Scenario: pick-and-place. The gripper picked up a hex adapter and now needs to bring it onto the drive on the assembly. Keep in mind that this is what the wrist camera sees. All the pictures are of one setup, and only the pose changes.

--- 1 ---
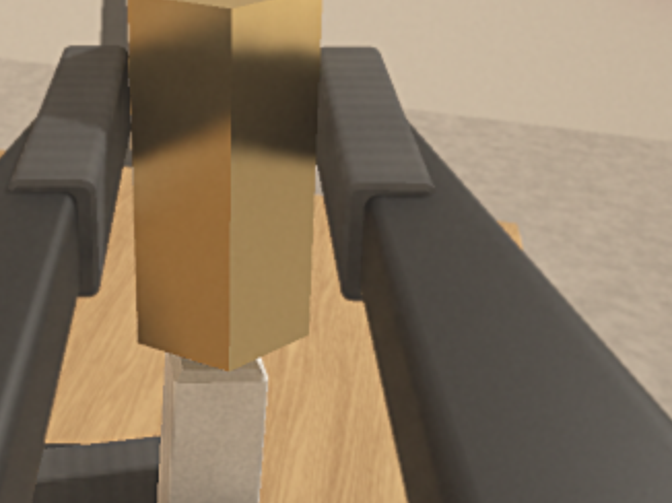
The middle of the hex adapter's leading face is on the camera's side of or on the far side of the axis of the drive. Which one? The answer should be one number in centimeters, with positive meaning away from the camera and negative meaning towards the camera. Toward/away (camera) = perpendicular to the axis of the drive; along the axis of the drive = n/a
0.01
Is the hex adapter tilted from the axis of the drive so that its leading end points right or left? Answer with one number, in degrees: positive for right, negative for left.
3
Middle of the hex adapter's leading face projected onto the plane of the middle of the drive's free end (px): (216, 349)
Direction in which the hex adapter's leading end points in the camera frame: [0.01, 0.94, 0.34]

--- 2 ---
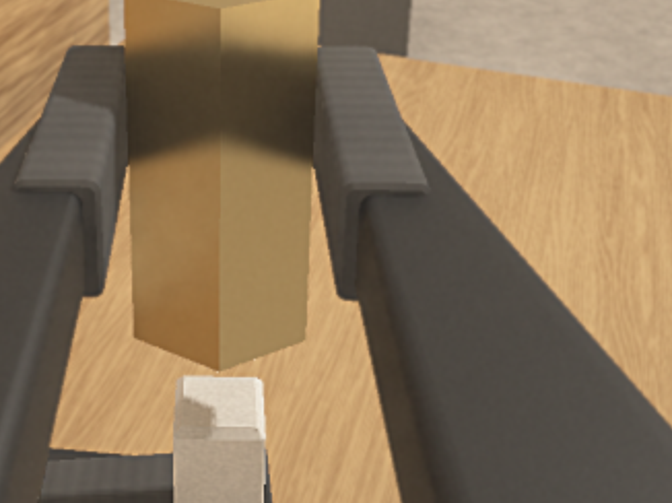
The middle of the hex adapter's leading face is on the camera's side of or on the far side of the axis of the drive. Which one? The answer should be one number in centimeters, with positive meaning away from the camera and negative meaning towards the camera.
0.00
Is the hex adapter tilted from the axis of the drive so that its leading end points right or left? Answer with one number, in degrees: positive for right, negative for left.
0
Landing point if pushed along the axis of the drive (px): (219, 400)
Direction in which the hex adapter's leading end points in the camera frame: [0.01, 0.94, 0.34]

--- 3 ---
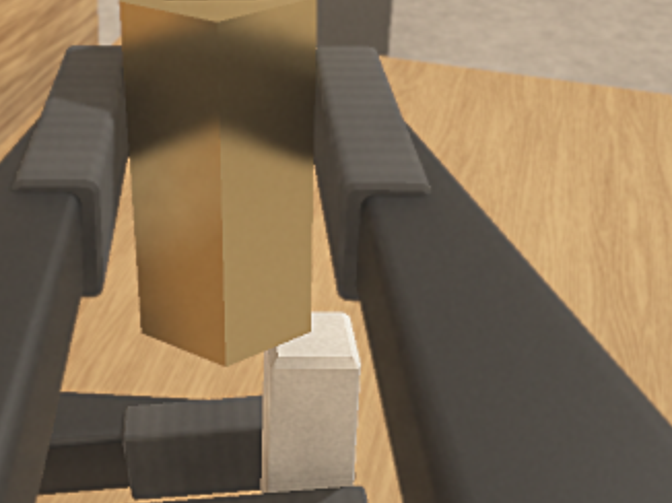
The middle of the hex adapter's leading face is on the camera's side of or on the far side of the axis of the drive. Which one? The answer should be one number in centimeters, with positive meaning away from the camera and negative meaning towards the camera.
-0.43
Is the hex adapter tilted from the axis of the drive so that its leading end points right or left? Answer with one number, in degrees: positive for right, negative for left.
1
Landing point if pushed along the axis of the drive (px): (225, 348)
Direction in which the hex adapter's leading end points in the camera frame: [0.04, 0.91, 0.40]

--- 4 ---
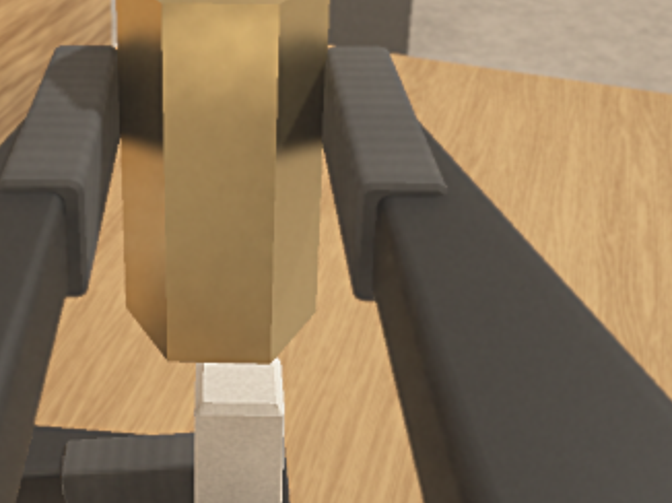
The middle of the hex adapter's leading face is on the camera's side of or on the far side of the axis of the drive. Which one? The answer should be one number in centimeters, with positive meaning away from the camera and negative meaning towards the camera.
-0.41
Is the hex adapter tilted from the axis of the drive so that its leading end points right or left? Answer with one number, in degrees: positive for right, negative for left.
0
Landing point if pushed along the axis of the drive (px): (220, 397)
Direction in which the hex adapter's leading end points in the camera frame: [0.01, 0.94, 0.34]

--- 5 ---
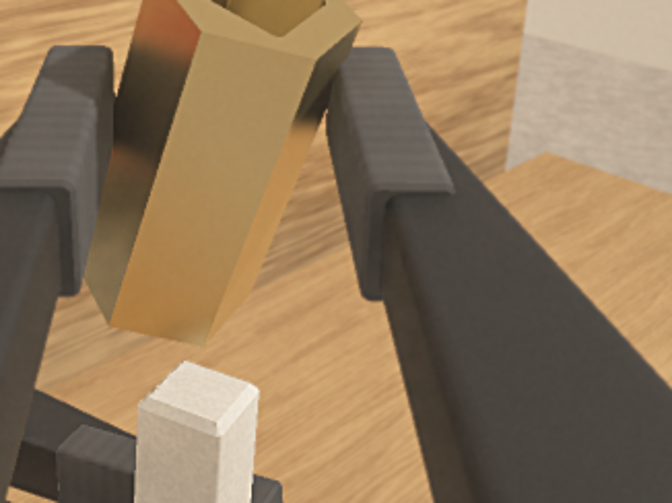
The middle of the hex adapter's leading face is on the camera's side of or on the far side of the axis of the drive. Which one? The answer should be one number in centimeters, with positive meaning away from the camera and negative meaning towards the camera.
0.94
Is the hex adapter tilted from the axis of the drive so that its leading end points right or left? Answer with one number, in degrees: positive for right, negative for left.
-12
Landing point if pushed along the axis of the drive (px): (158, 349)
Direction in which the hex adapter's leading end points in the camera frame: [-0.25, 0.82, 0.52]

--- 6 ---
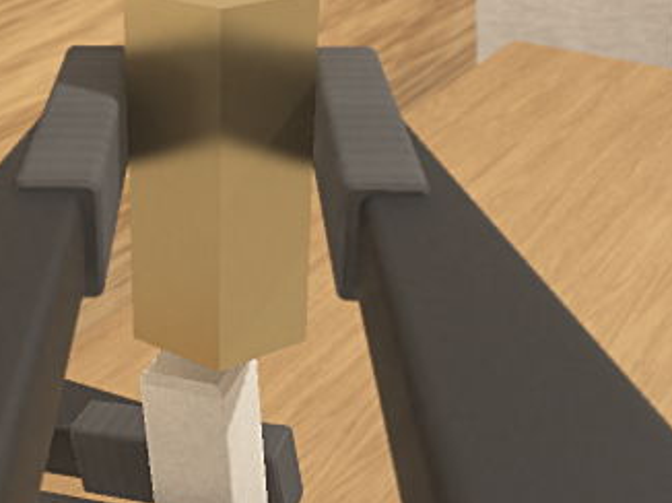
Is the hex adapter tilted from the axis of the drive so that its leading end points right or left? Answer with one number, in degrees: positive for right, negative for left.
-5
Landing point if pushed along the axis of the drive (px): (223, 353)
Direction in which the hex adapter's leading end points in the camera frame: [0.01, 0.94, 0.34]
